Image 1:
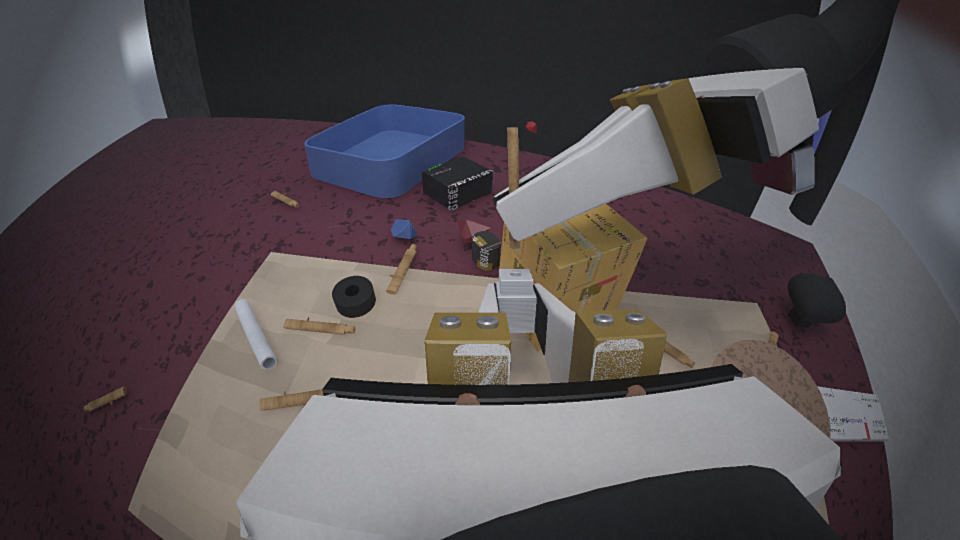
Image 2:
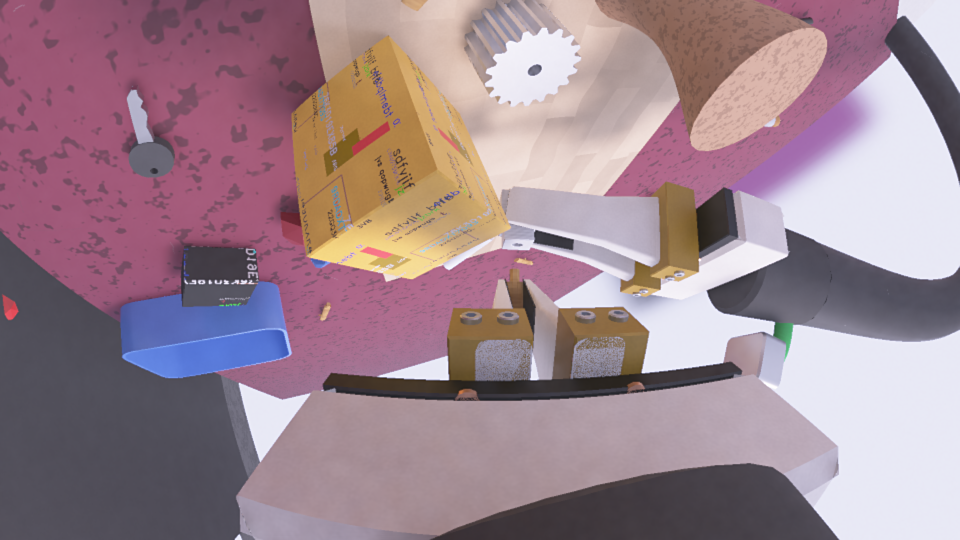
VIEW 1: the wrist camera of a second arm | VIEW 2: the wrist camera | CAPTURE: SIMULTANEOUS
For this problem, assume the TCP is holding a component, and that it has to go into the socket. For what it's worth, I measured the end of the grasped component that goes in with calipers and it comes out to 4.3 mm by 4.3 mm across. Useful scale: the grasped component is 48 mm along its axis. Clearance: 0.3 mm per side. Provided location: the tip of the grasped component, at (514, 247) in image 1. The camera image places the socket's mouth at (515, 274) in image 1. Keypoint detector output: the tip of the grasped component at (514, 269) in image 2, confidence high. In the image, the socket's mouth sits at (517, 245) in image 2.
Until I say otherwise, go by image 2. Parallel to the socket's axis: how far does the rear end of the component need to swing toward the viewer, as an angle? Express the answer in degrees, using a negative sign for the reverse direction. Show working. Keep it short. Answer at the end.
If it were straight, the component would be seen about 74° from end-on
It's seen about 77° from end-on
Its rear end leans 77 - 74 = 3° away from the viewer, so its leading end points toward the viewer
Answer: 3
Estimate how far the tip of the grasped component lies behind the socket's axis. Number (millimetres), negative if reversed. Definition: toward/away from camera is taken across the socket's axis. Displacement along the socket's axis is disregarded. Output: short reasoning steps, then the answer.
Image 2: leading end at (514, 269), socket at (517, 245)
Image 1: leading end at (514, 247), socket at (515, 274)
Let g be the gap along the axis, d the offset away from image 2's camera, and s the offset to the right in image 2
s ≈ -1.3 mm
In image 2 it looks 10.7 mm out along the axis: 0.94 g + 0.34 d = 10.7
In image 1 it looks -0.8 mm across the axis (right is positive): -0.97 d + 0.25 s = -0.8
Solving: g = 11.2 mm, d = 0.5 mm
Answer: 0.5
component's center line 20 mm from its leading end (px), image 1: (514, 198)
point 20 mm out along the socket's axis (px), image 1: (517, 227)
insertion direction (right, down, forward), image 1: [0.00, 0.94, 0.34]
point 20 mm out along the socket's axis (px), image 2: (517, 288)
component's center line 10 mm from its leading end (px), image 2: (514, 291)
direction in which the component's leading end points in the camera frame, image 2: [0.01, -0.97, 0.25]
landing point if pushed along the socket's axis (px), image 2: (514, 245)
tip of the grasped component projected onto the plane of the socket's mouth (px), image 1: (513, 272)
